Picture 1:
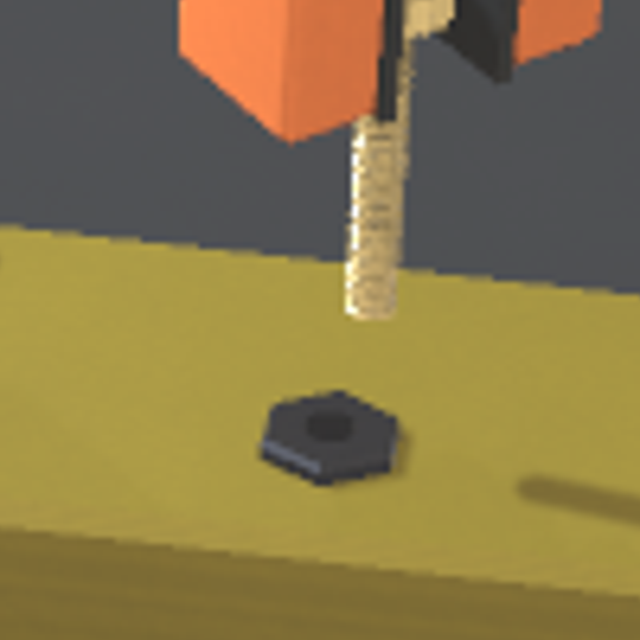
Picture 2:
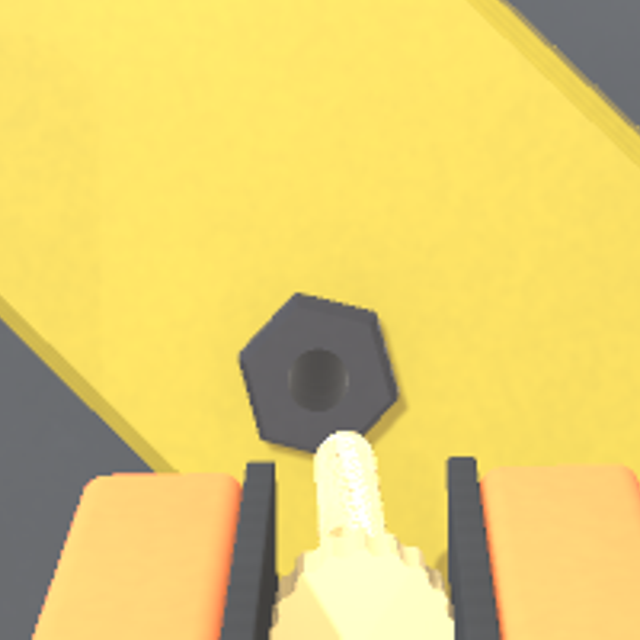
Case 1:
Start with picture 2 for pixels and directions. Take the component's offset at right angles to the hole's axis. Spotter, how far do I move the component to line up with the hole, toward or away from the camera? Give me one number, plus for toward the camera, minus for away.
+1.4 mm
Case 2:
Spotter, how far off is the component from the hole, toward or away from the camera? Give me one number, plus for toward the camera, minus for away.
-1.4 mm
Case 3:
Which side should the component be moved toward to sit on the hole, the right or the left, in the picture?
left
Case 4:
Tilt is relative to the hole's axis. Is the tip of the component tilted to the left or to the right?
The tip is tilted to the left.
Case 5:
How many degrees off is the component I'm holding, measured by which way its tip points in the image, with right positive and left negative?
-2°
